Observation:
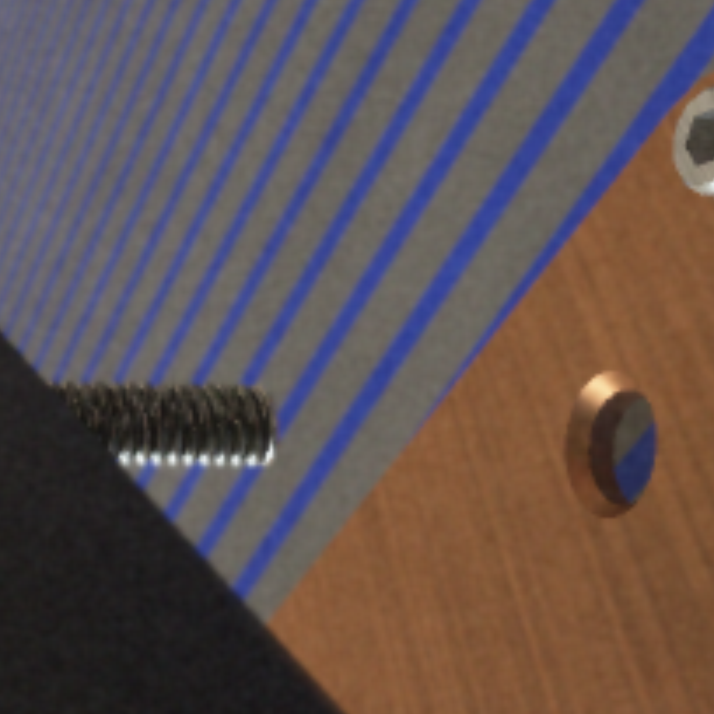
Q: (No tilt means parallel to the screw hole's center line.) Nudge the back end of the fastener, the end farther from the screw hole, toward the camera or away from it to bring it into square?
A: Toward the camera
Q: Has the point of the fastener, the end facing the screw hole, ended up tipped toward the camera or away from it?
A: Toward the camera
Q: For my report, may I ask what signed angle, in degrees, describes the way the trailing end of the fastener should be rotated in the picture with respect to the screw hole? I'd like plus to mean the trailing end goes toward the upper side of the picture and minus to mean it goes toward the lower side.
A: +11°
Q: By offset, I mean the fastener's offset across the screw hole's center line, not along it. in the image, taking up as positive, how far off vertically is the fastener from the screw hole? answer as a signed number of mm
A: -2.9 mm
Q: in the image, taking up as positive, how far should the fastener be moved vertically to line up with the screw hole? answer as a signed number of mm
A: +2.9 mm
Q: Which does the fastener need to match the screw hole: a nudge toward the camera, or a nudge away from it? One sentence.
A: It needs a nudge toward the camera.
